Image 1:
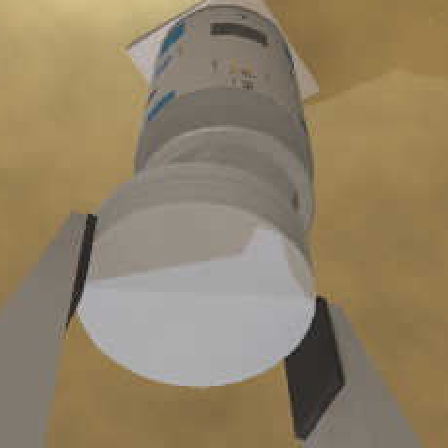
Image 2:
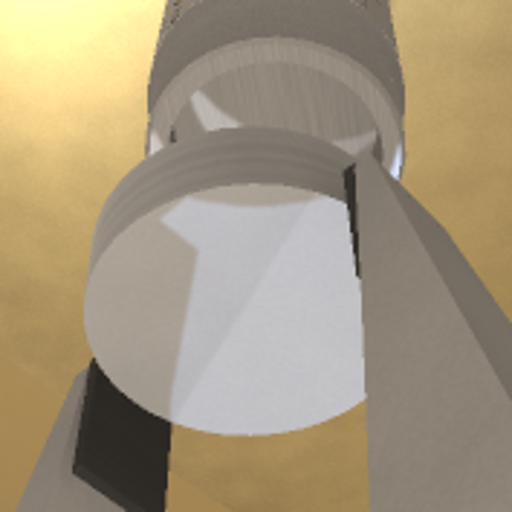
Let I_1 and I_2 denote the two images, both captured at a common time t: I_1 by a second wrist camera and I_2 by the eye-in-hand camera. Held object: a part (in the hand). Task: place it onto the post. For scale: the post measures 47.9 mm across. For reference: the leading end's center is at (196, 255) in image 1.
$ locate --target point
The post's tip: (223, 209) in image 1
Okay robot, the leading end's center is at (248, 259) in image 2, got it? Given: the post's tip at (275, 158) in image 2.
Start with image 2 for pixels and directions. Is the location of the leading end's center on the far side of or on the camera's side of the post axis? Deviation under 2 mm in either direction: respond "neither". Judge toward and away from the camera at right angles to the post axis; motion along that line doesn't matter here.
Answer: far side
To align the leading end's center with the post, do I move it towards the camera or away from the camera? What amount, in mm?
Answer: 5.1 mm towards
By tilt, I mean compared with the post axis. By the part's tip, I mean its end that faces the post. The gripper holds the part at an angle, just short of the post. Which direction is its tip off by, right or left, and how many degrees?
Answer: Left, 3 degrees
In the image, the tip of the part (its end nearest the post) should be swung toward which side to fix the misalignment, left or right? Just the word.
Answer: right
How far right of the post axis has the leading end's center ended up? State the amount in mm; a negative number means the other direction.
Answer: -4.0
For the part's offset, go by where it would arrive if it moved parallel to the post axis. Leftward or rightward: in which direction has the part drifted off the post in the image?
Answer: Leftward
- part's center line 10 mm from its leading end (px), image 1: (195, 284)
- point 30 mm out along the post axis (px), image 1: (223, 278)
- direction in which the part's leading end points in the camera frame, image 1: [0.04, -0.50, 0.86]
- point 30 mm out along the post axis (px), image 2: (273, 258)
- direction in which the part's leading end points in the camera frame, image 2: [-0.03, -0.50, 0.86]
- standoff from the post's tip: 23.8 mm
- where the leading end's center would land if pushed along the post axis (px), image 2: (252, 181)
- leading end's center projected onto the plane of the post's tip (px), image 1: (199, 203)
